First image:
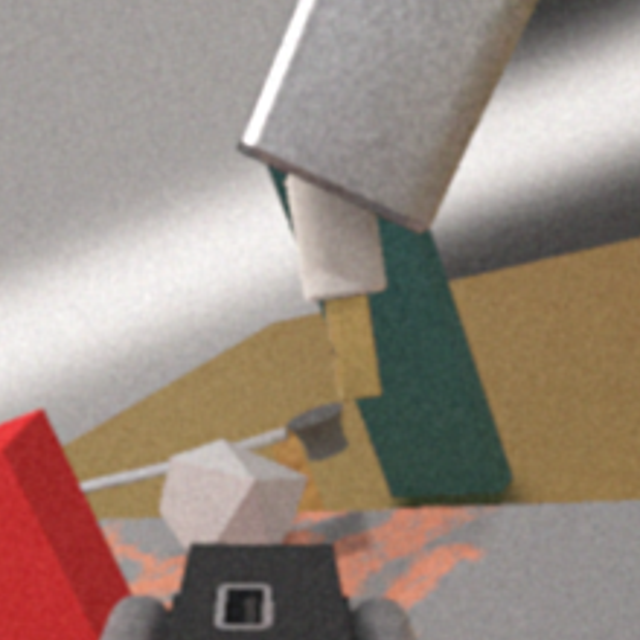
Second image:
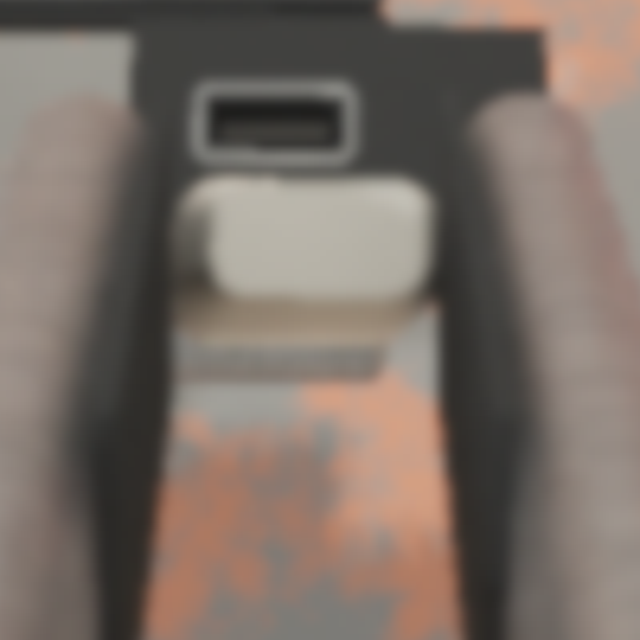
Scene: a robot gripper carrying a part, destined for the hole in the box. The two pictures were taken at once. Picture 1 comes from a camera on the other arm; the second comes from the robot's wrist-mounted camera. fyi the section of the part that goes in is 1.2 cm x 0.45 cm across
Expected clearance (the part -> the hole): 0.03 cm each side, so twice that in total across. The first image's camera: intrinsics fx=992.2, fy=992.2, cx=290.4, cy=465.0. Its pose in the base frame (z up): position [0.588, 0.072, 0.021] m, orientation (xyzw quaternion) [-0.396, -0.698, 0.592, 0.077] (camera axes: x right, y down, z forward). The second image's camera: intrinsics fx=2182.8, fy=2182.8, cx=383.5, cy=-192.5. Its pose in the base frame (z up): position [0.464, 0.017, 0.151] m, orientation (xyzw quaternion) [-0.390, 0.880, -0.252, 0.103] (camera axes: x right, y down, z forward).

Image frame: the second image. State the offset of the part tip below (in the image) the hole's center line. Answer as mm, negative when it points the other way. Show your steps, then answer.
Tip at (273, 300), hole at (275, 123)
Gap along the axis ≈ 28.4 mm
Pushed straight in, it lands at (268, 279)
Its miss has a component of 156.9 px toward the bottom of the picture
Scale that way ≈ 11.43 px/mm
Offset = 156.9 / 11.43 = 13.7 mm
Answer: +13.7
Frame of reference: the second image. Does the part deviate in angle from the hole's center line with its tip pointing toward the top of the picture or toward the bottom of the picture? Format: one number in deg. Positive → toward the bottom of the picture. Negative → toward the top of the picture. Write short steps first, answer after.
Tip at (273, 300)
30 mm back along its center line: (315, 243)
If it were straight, that would be at (280, 330)
The difference has a component of 87.1 px toward the top of the picture
At about 16.38 px/mm, that's 87.1 / 16.38 = 5.3 mm
Its back end leans asin(5.3 / 30) = 10° that way, so its tip points toward the bottom of the picture
Answer: +10
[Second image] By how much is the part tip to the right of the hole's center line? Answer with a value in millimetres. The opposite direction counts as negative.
-0.4
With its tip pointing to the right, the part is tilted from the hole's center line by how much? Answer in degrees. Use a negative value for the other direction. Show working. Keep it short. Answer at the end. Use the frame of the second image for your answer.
Tip at (273, 300)
30 mm back along its center line: (315, 243)
If it were straight, that would be at (280, 330)
The difference has a component of 34.6 px to the right
At about 16.03 px/mm, that's 34.6 / 16.03 = 2.2 mm
Its back end leans asin(2.2 / 30) = 4° that way, so its tip points to the left
Answer: -4
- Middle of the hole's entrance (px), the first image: (244, 605)
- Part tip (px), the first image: (358, 392)
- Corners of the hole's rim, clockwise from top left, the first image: (226, 587), (264, 587), (263, 625), (222, 625)
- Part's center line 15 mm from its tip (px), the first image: (340, 269)
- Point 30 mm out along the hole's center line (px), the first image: (246, 377)
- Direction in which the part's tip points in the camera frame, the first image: [0.16, 0.97, 0.18]
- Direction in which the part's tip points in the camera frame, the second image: [-0.14, 0.33, 0.93]
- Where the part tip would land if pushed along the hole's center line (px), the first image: (349, 607)
